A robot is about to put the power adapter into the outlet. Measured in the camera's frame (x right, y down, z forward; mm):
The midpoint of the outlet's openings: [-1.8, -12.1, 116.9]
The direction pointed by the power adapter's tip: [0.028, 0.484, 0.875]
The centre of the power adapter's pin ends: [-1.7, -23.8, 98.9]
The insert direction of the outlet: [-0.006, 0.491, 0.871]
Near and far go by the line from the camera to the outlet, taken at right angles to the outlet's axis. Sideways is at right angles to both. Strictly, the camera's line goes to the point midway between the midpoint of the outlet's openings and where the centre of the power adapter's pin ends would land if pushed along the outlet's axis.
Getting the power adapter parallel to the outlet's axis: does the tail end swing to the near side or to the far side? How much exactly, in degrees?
far side, 0.4°
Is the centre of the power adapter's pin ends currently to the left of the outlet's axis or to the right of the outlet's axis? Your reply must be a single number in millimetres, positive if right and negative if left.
0
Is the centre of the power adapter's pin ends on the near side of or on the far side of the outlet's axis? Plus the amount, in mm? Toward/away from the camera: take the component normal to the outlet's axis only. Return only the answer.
far side, 1 mm
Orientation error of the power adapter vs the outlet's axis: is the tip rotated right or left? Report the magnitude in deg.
right, 2.0°
